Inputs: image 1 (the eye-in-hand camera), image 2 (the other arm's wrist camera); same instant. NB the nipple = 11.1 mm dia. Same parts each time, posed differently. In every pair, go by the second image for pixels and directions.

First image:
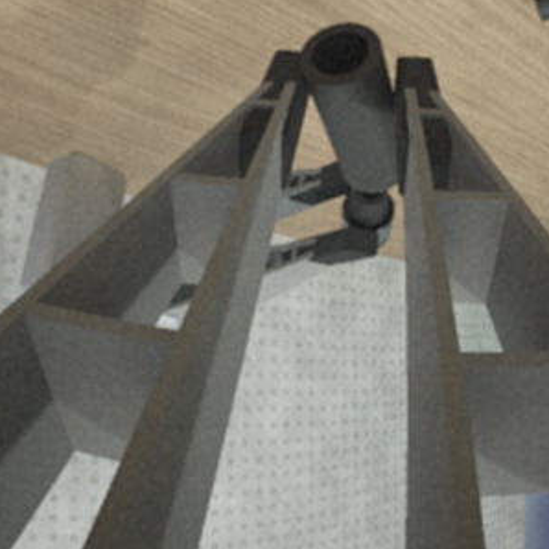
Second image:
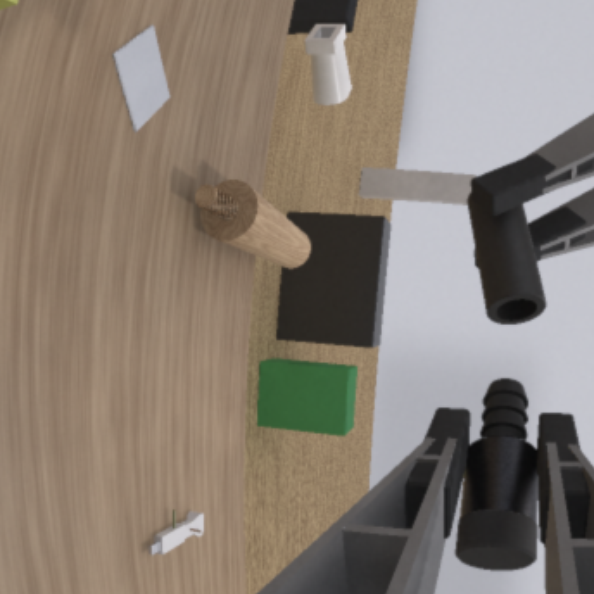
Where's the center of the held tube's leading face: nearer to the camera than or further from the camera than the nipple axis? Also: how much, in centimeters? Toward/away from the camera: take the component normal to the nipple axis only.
further, 0.06 cm
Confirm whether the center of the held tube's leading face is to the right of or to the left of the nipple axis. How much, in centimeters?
right, 0.17 cm
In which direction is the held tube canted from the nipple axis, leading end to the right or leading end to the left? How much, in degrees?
right, 12°
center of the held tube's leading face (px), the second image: (516, 310)
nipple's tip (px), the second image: (506, 388)

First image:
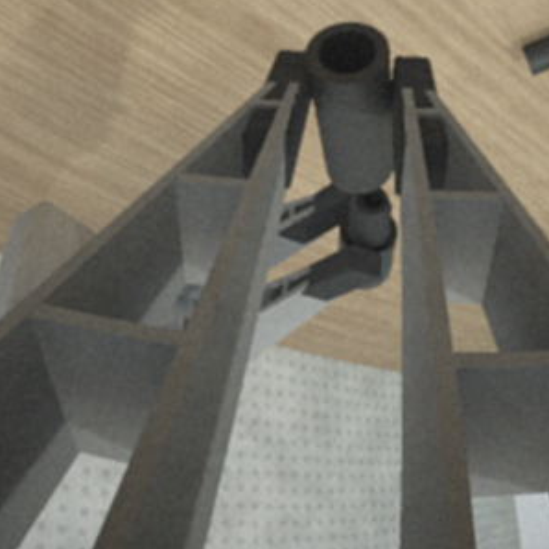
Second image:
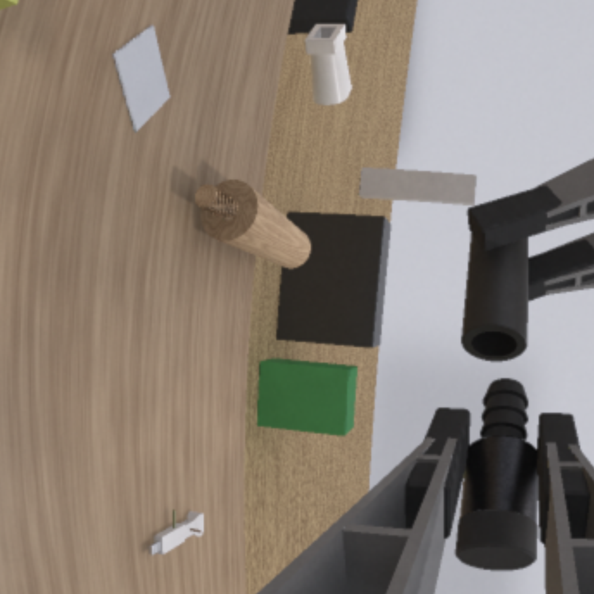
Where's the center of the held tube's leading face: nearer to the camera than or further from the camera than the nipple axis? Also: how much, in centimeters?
nearer, 0.34 cm
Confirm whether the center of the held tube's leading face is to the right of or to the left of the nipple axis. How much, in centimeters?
left, 0.37 cm
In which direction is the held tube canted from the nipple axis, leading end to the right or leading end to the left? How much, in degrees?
right, 1°
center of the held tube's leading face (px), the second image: (494, 344)
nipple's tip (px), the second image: (506, 388)
